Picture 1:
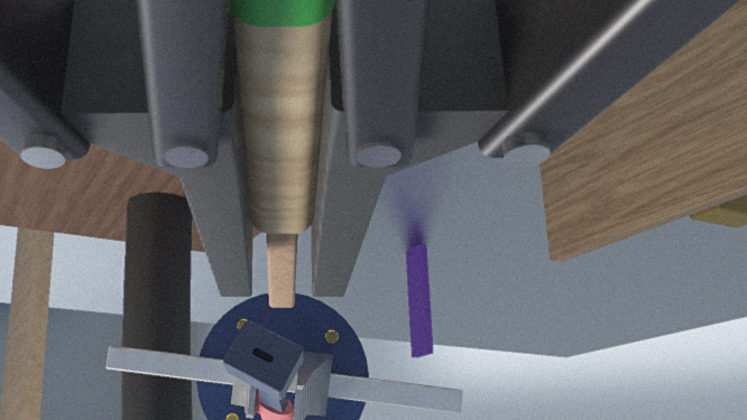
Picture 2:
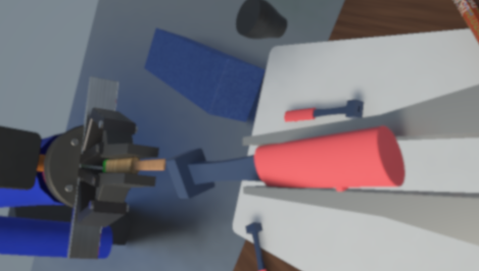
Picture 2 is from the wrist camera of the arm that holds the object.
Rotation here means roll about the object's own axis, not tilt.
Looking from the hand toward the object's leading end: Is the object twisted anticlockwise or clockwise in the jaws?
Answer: anticlockwise
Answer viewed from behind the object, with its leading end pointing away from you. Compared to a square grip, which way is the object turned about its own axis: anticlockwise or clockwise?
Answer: anticlockwise
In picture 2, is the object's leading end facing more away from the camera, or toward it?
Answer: away
